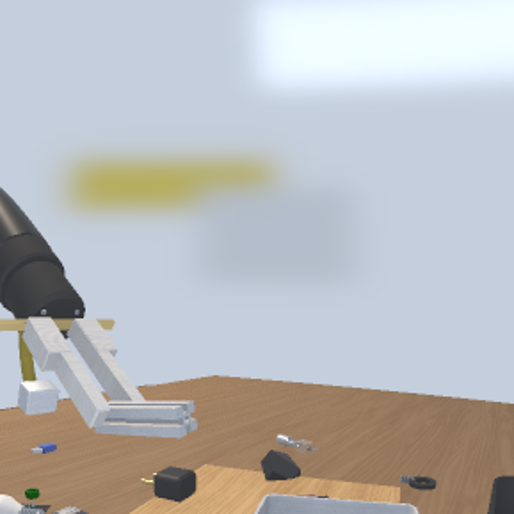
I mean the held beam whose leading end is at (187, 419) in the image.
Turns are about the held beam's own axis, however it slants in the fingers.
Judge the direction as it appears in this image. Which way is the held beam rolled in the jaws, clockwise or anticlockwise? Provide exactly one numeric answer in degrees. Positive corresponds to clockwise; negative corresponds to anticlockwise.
-9

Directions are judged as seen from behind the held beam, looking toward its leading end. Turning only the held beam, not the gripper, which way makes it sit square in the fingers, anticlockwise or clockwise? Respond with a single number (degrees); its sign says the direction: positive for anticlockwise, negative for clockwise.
9

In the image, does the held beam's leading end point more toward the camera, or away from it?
Toward
